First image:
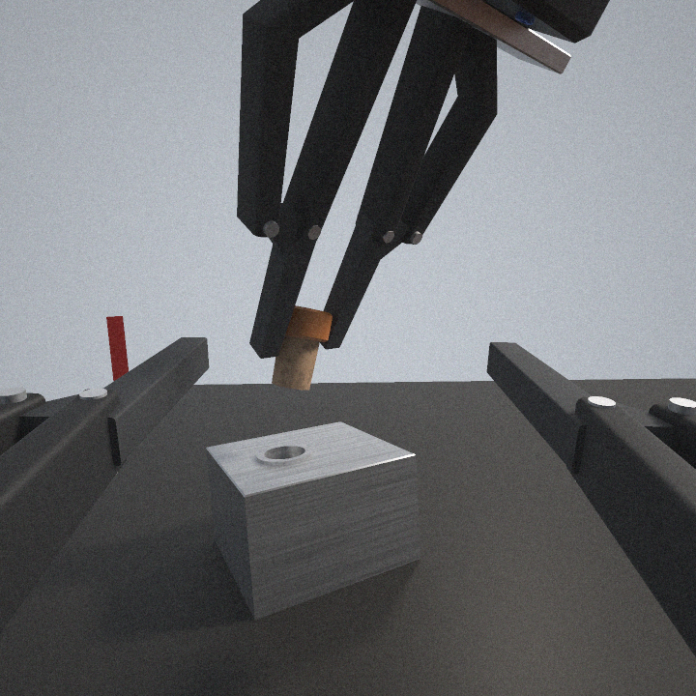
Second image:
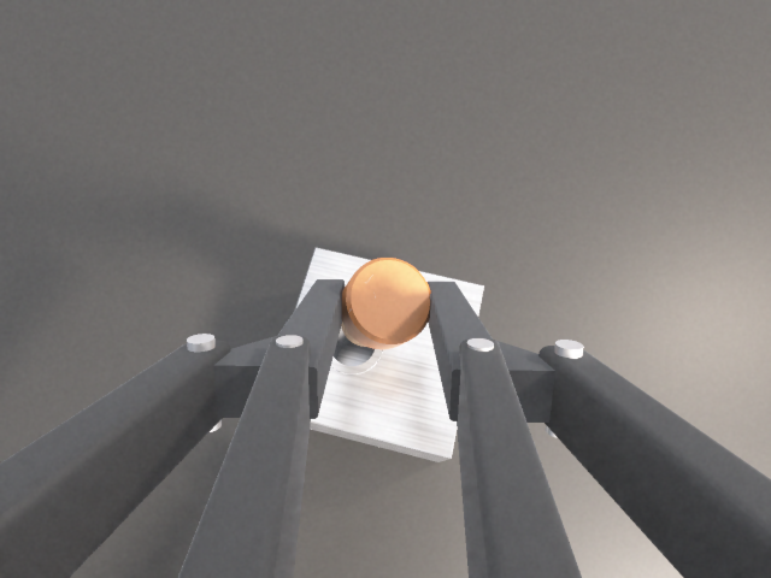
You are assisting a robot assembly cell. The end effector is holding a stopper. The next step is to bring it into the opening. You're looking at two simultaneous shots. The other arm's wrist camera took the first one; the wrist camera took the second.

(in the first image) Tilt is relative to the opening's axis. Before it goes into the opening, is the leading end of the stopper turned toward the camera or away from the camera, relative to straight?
toward
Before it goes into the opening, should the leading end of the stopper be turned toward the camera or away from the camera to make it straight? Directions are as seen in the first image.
away
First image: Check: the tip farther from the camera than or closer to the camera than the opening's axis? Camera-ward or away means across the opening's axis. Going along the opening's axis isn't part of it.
farther
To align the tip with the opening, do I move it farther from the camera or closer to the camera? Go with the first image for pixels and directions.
closer
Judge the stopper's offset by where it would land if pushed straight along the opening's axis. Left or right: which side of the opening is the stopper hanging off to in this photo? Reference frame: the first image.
right
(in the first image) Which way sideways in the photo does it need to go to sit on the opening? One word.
left
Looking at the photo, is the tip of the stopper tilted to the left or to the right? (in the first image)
To the left.
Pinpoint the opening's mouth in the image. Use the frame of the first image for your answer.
[284, 452]
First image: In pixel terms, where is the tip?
[290, 386]
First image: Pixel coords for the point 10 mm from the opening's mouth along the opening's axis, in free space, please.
[282, 427]
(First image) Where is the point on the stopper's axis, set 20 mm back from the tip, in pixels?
[300, 335]
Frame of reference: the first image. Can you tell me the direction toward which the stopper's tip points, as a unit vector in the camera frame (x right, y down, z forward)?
[-0.19, 0.98, 0.01]
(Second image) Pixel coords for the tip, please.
[365, 321]
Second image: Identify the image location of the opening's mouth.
[352, 343]
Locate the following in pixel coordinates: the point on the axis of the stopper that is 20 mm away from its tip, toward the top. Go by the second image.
[380, 308]
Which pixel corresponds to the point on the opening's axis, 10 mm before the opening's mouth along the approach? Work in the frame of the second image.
[350, 335]
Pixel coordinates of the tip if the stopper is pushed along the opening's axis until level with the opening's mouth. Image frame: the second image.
[367, 342]
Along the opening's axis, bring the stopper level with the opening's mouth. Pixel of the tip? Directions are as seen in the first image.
[295, 448]
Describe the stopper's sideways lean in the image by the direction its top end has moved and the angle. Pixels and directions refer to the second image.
Right, 14°
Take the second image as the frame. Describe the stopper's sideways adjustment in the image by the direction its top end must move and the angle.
Left, 14°
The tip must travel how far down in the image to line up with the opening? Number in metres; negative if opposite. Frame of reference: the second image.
0.0001
